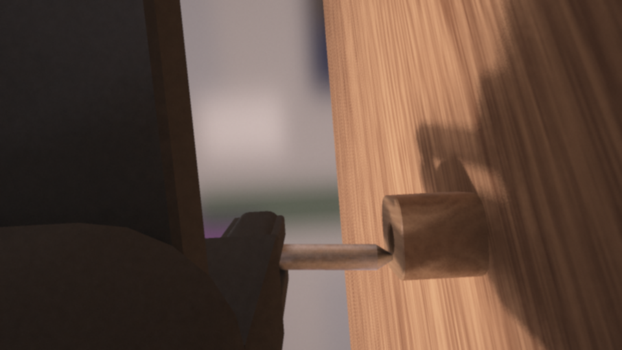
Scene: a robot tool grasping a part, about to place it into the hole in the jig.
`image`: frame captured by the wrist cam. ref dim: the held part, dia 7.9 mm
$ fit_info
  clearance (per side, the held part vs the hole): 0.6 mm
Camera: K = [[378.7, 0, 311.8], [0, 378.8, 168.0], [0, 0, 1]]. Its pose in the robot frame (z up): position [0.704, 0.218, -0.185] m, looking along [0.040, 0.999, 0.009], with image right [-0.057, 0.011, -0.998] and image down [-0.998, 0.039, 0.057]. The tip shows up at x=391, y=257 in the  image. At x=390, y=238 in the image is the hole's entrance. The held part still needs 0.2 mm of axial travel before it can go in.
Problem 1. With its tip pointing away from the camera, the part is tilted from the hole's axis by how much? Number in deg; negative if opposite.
-2

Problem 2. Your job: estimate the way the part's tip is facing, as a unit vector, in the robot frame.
[-0.05, -0.04, -1.00]

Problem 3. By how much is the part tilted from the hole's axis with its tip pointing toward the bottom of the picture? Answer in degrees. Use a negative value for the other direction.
3

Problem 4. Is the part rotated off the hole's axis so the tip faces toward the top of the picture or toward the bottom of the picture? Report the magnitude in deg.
down, 3 degrees

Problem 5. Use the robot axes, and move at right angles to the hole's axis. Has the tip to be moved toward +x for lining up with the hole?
yes

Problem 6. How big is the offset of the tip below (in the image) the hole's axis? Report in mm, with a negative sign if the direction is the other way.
5.7

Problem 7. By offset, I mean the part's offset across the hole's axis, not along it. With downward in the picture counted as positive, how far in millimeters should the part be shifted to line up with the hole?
-5.7 mm

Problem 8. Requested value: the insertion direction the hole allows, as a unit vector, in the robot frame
[0.00, 0.00, -1.00]

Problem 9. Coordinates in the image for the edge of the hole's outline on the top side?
x=389, y=223

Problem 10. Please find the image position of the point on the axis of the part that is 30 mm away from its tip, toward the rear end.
x=294, y=256

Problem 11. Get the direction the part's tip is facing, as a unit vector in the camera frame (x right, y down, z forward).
[1.00, -0.01, -0.05]

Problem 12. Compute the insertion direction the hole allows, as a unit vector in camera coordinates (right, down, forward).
[1.00, -0.06, -0.01]

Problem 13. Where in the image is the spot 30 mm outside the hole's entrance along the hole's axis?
x=294, y=243

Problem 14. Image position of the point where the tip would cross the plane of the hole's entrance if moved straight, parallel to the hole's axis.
x=392, y=257
